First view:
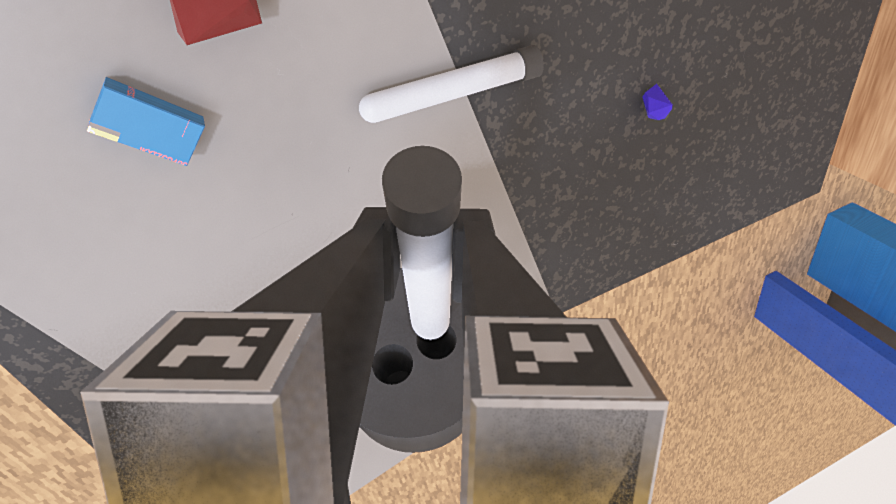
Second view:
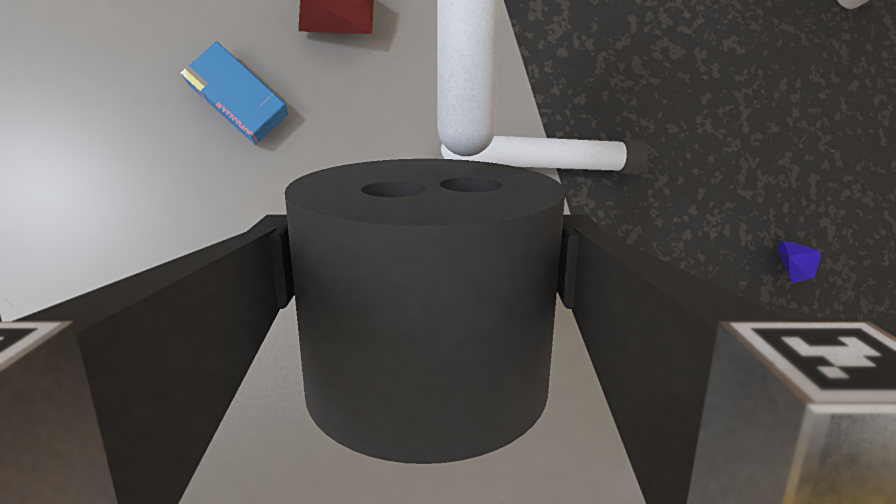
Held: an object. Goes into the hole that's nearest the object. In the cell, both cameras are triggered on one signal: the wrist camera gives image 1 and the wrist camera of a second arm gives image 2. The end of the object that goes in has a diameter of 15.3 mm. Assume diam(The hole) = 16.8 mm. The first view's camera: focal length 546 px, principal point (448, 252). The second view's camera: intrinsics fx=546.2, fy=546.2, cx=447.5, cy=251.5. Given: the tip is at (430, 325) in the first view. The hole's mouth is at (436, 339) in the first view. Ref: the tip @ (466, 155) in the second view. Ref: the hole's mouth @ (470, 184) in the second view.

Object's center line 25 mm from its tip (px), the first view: (429, 304)
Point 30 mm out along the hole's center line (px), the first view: (435, 316)
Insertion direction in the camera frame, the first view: [-0.01, 0.43, 0.90]
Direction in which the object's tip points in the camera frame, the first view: [-0.01, 0.43, 0.90]
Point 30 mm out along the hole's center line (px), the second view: (473, 64)
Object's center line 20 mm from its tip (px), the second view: (467, 77)
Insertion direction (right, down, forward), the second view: [-0.01, 0.94, 0.35]
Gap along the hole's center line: 6.8 mm
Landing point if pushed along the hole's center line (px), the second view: (465, 180)
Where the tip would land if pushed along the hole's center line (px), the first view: (431, 330)
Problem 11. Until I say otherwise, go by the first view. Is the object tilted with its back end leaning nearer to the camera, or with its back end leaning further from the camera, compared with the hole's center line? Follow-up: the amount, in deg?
0°
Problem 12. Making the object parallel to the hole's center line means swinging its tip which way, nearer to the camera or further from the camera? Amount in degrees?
0°
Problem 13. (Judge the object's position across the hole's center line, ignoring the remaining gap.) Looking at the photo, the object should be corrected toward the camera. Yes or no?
Yes
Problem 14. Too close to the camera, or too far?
Too far.
